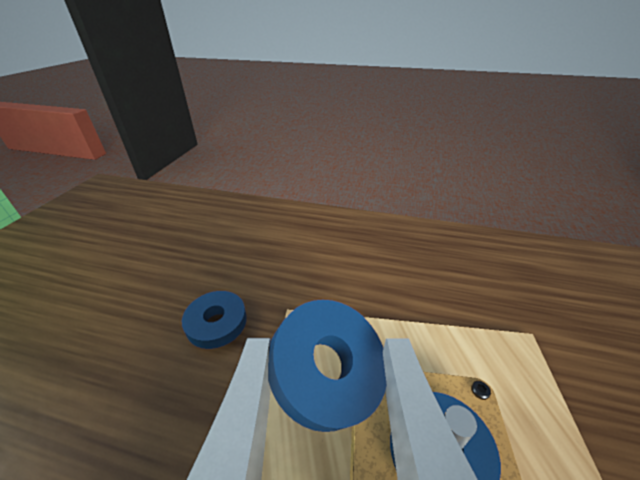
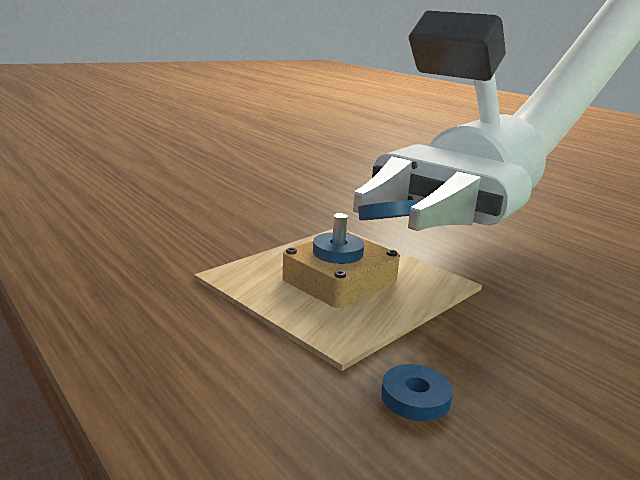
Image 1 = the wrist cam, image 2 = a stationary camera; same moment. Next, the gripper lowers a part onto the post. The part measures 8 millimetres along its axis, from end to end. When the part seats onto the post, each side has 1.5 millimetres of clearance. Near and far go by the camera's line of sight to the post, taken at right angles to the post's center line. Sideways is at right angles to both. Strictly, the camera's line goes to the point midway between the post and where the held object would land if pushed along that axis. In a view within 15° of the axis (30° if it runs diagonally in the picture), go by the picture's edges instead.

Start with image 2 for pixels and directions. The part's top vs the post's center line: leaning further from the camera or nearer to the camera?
Further
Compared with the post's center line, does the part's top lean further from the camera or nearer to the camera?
Further
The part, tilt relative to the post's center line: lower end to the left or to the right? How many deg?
11 degrees right
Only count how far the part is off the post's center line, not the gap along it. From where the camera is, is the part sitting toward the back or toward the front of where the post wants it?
front
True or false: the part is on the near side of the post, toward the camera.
True
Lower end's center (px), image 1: (322, 364)
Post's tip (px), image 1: (461, 420)
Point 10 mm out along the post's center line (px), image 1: (471, 405)
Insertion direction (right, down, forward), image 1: [0.00, 0.78, 0.63]
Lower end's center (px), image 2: (388, 217)
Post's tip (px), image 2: (340, 215)
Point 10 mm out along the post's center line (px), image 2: (341, 200)
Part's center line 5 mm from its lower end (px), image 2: (387, 208)
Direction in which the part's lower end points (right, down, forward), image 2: [0.10, 0.99, 0.00]
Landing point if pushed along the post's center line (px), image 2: (385, 237)
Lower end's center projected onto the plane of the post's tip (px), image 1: (322, 385)
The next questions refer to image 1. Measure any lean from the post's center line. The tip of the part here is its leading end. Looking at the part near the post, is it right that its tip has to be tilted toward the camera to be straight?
Yes
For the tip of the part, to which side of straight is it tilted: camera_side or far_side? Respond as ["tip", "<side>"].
["tip", "far_side"]
